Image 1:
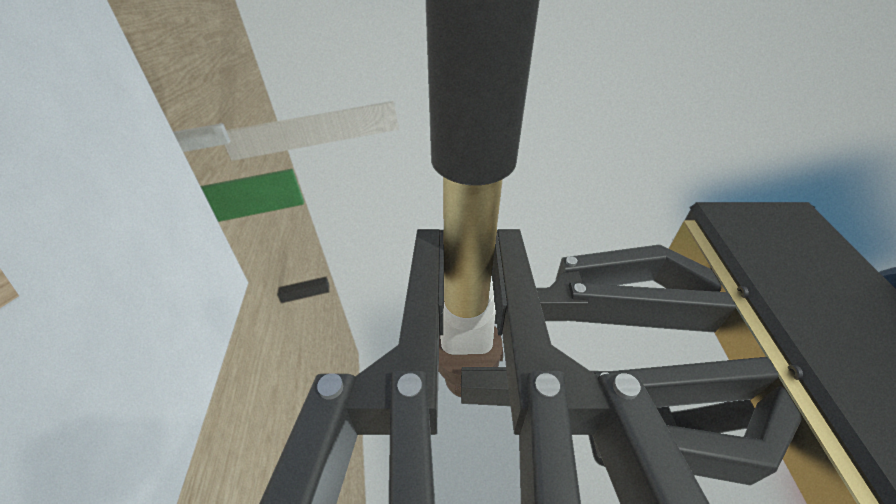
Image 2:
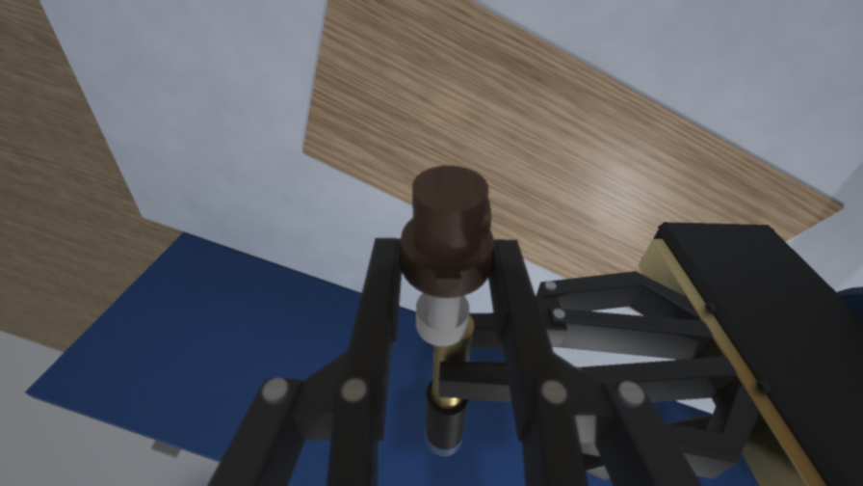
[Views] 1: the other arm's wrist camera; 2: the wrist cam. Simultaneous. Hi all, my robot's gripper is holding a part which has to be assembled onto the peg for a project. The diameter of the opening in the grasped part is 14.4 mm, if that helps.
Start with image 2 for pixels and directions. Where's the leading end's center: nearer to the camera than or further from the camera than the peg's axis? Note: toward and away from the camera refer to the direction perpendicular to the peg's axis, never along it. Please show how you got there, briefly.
Image 2: leading end at (441, 324), peg at (454, 324)
Image 1: leading end at (466, 289), peg at (466, 299)
Let g be the gap along the axis, d the offset away from image 2's camera, and s the offset to the right in image 2
s ≈ -4.5 mm
In image 2 it looks -0.4 mm out along the axis: 0.59 g + 0.81 d + 0.02 s = -0.4
In image 1 it looks 0.0 mm across the axis (right is positive): -0.99 d + 0.17 s = 0.0
Solving: g = 0.5 mm, d = -0.8 mm
Answer: nearer

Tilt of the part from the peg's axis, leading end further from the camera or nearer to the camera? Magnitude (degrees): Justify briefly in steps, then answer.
Leading end at (441, 324)
50 mm back along its center line: (448, 216)
If it were straight, that would be at (448, 212)
The difference has a component of 4.1 px nearer to the camera
At about 2.32 px/mm, that's 4.1 / 2.32 = 1.8 mm
Its tail end leans asin(1.8 / 50) = 2° that way, so its leading end points further from the camera
Answer: 2° further

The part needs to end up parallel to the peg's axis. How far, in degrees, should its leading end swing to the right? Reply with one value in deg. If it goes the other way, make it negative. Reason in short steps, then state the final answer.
Leading end at (441, 324)
50 mm back along its center line: (448, 216)
If it were straight, that would be at (448, 212)
The difference has a component of 0.5 px to the right
At about 3.75 px/mm, that's 0.5 / 3.75 = 0.1 mm
Its tail end leans asin(0.1 / 50) = 0° that way
Answer: 0

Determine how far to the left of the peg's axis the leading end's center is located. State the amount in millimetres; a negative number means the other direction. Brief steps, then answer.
Leading end at (441, 324), peg at (454, 324)
Gap along the axis ≈ 0.5 mm
Pushed straight on, it lands at (441, 324)
Its miss has a component of 12.7 px to the left
Scale that way ≈ 2.82 px/mm
Offset = 12.7 / 2.82 = 4.5 mm
Answer: 4.5
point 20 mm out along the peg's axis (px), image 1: (464, 334)
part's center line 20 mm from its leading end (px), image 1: (466, 324)
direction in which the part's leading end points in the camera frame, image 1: [-0.04, -0.70, -0.71]
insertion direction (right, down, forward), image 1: [0.00, -0.70, -0.71]
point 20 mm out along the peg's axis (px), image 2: (458, 286)
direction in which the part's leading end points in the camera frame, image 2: [-0.02, 0.72, 0.69]
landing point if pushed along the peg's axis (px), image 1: (466, 288)

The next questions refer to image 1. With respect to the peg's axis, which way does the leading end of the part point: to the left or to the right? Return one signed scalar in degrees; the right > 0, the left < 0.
-2

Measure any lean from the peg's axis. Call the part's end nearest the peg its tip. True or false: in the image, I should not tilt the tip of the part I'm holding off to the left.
True

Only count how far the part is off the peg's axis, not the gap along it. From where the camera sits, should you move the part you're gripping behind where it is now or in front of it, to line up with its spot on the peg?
In front

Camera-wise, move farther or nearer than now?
Nearer
